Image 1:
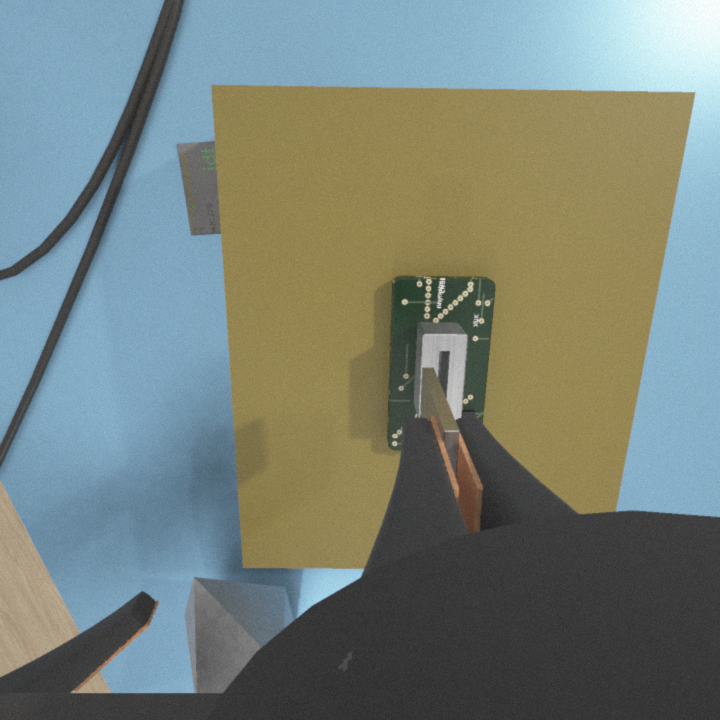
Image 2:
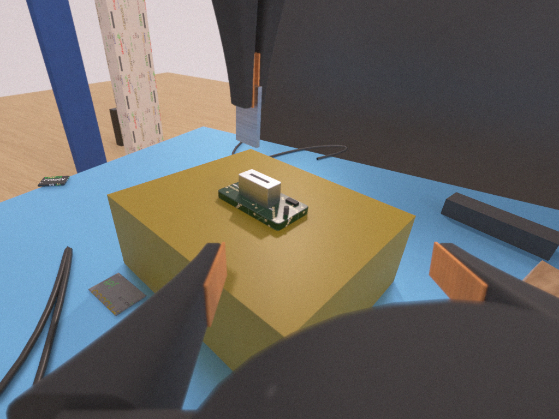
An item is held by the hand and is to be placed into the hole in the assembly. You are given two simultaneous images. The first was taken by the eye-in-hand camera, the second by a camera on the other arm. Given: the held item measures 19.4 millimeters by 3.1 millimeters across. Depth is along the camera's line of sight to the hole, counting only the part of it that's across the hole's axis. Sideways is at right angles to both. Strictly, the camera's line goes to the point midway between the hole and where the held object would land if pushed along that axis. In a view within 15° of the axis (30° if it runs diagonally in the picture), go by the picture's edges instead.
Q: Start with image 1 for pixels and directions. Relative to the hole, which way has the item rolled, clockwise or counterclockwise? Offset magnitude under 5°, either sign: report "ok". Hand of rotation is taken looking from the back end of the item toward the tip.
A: ok

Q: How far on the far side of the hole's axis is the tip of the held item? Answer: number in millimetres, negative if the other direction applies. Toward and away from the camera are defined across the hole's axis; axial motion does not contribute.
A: -7

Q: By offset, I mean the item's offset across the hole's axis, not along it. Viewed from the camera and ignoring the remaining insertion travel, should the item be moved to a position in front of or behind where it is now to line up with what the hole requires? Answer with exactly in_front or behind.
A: behind
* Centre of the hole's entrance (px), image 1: (442, 380)
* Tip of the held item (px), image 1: (426, 400)
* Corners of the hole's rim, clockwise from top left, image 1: (439, 351), (450, 351), (446, 408), (435, 408)
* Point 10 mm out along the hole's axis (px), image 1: (447, 391)
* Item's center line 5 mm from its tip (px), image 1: (428, 408)
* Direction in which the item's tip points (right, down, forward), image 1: [0.00, -0.32, 0.95]
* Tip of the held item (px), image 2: (247, 143)
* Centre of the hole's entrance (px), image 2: (259, 178)
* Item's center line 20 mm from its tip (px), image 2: (248, 113)
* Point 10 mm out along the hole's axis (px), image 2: (259, 165)
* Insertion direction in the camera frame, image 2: [-0.06, 0.85, 0.52]
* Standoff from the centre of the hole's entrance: 27 mm
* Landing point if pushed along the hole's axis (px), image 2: (247, 180)
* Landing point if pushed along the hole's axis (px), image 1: (416, 369)

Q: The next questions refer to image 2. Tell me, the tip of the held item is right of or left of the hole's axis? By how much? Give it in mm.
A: Left, 9 mm

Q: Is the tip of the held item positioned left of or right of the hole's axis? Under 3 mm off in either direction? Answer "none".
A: Left

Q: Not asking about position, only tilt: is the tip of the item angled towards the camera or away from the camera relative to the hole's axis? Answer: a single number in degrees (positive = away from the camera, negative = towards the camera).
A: 1

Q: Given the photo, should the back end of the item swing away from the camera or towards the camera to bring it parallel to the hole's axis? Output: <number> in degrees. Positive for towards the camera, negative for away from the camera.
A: -1
